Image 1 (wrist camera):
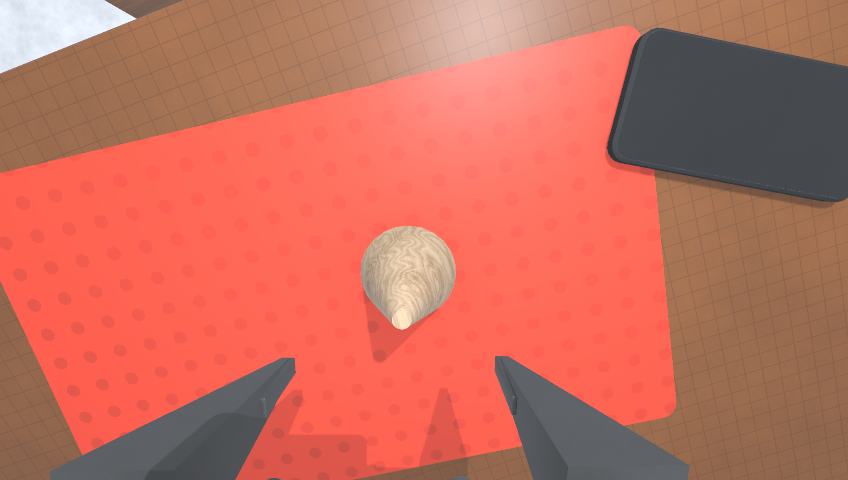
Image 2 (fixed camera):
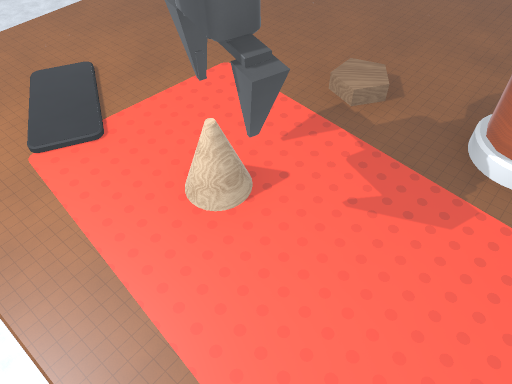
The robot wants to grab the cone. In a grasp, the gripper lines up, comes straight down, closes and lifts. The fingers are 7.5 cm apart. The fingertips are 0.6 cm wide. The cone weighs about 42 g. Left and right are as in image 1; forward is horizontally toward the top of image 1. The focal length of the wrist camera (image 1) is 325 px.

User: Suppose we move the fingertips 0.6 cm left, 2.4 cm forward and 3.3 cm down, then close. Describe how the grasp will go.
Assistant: A finger catches its edge, and pushes it aside.

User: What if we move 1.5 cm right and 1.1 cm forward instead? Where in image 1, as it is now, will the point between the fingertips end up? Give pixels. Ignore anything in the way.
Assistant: (435, 337)

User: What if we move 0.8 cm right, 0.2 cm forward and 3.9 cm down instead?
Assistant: (418, 317)
